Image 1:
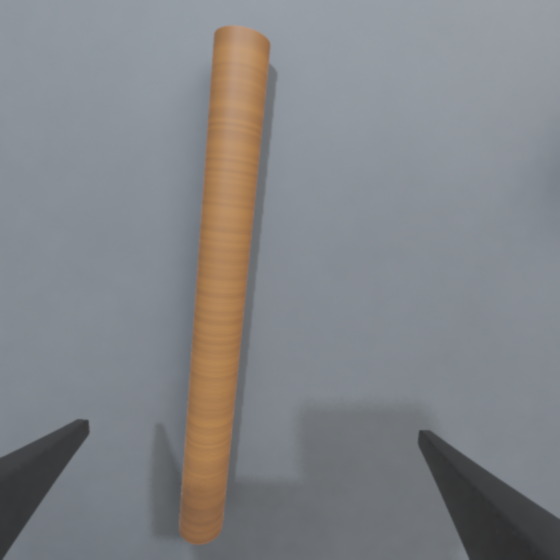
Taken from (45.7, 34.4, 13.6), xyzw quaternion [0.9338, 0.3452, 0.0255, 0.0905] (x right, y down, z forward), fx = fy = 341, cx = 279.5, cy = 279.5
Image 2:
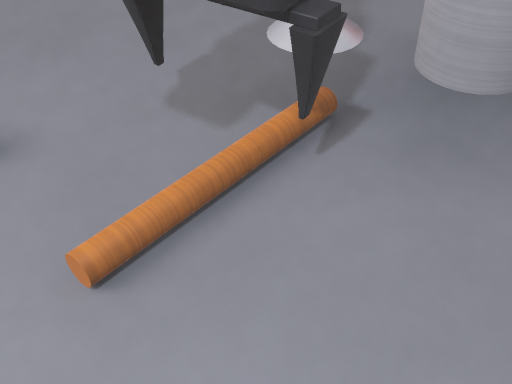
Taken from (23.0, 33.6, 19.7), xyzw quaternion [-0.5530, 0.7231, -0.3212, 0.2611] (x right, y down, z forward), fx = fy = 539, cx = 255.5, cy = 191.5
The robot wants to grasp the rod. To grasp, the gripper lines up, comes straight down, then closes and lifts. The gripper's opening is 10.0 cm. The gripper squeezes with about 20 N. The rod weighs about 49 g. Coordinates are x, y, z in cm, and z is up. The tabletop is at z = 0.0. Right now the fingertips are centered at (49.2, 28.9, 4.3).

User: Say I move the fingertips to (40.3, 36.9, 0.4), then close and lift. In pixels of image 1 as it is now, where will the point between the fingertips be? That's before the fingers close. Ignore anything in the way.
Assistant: (214, 57)

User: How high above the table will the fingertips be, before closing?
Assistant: 0.4 cm

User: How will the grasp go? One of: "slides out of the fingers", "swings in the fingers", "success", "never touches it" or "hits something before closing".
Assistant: success
